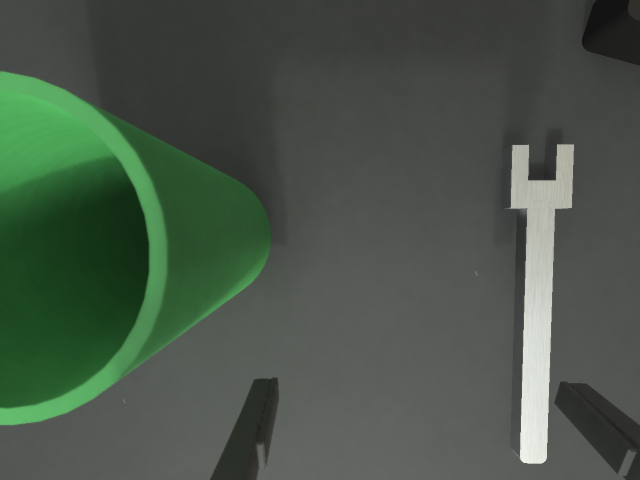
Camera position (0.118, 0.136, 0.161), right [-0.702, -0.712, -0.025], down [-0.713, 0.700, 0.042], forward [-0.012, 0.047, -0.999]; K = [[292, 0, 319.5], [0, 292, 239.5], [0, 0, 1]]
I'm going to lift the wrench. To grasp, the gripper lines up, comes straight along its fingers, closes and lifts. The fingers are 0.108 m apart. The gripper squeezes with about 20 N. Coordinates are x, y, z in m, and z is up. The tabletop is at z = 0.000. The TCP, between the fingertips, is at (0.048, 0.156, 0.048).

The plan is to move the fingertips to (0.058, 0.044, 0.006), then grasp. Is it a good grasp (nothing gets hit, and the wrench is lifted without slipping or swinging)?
Yes.
